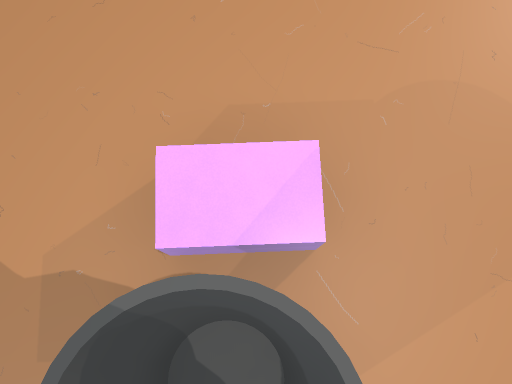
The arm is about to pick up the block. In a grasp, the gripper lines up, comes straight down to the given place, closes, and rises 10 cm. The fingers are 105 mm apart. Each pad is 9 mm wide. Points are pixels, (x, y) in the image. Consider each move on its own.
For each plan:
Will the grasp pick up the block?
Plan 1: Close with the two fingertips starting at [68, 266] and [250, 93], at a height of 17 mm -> No
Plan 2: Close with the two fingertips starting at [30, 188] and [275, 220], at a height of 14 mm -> No
